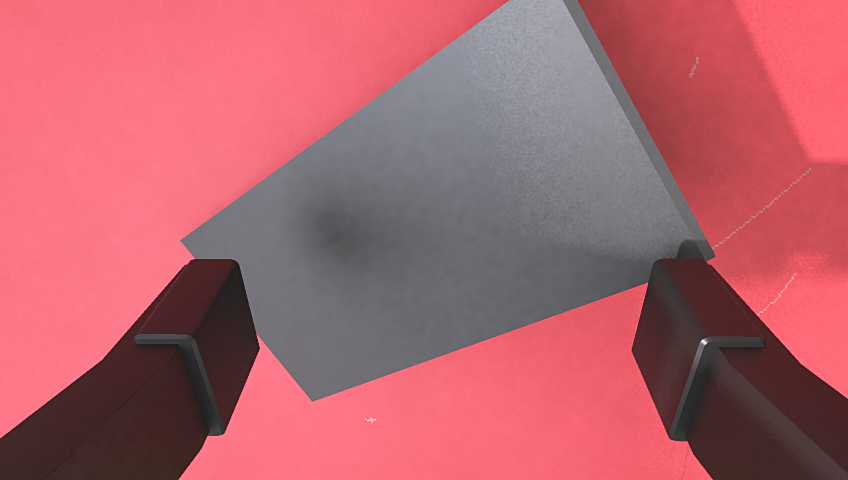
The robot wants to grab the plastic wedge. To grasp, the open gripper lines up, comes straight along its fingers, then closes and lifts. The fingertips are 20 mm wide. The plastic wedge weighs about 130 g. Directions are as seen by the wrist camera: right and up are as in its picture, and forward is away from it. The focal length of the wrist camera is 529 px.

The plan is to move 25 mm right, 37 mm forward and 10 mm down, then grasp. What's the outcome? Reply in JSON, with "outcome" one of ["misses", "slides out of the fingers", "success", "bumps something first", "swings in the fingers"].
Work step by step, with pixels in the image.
Open fingertips: [393, 328] and [679, 329]
Their height above the table: 12 mm
Way in: a finger hits the plastic wedge at [391, 370].
Answer: {"outcome": "bumps something first"}
